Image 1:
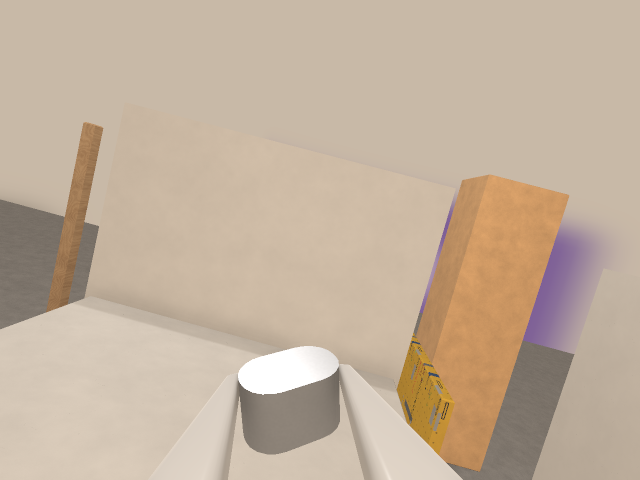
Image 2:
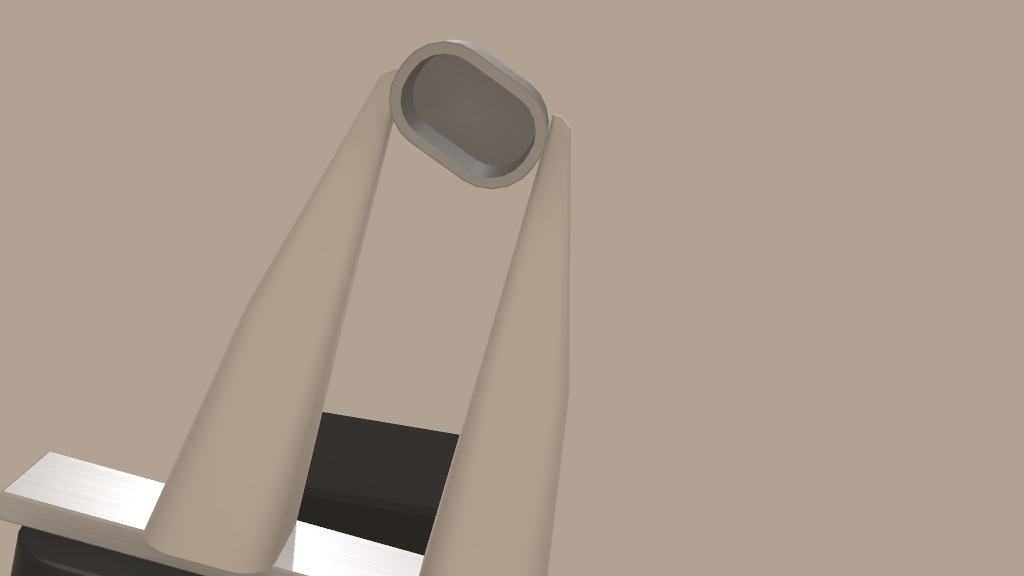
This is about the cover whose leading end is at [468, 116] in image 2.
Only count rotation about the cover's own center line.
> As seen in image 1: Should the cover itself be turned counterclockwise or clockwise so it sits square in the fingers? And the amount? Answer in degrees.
20 deg clockwise
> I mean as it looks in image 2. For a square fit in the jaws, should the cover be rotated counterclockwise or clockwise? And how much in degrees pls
20 deg counterclockwise
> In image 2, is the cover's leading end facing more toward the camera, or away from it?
toward
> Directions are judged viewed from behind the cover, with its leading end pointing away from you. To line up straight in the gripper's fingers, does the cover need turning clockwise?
yes
